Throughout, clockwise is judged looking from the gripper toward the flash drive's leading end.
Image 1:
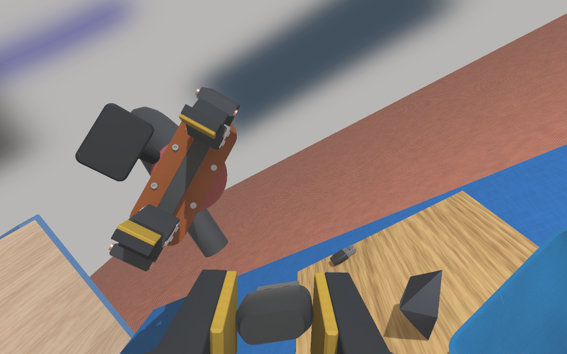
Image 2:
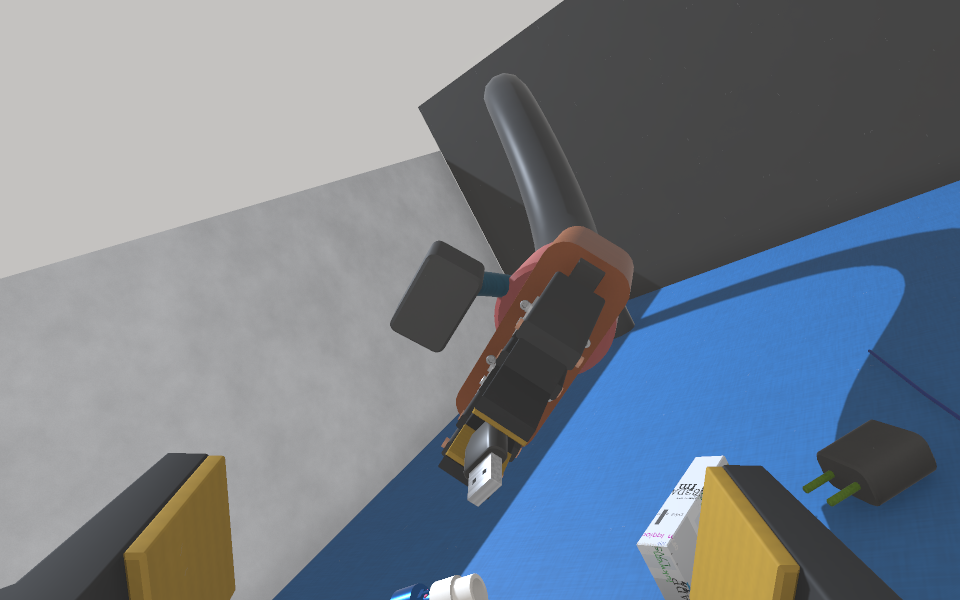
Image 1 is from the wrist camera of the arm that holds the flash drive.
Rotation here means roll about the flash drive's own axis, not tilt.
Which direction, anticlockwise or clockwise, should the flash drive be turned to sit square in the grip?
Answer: clockwise
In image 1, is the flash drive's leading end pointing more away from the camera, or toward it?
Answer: away
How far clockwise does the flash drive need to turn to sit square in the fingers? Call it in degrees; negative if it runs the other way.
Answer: 10
